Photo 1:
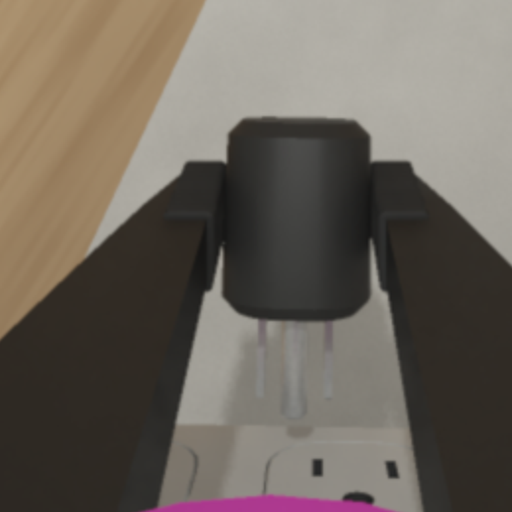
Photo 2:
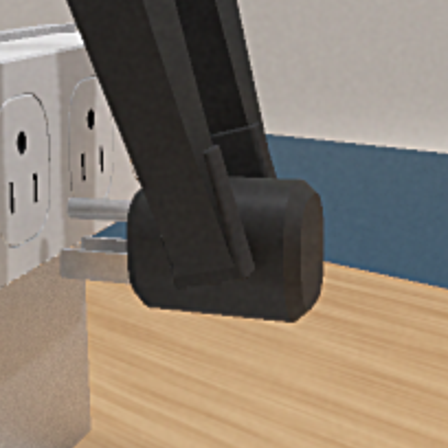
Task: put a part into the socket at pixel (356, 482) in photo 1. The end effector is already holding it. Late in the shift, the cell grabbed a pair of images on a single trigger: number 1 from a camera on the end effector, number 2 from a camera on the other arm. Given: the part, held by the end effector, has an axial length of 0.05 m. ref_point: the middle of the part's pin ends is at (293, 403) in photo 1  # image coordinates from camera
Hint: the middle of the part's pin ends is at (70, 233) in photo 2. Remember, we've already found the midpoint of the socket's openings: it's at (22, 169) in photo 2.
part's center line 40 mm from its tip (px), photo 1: (298, 173)
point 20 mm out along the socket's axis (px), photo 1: (356, 347)
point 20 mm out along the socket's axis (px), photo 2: (113, 173)
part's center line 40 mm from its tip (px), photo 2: (259, 247)
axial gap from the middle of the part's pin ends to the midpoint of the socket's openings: 6.1 mm
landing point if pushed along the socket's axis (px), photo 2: (45, 231)
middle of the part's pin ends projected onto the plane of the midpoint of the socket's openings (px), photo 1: (293, 440)

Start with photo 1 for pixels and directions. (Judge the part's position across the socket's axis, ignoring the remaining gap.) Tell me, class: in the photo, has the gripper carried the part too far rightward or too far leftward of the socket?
It has carried it too far leftward.

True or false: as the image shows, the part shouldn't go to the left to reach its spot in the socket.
True

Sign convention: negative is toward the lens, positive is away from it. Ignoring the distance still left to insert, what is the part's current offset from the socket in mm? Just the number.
15.7

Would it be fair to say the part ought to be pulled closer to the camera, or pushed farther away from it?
pulled
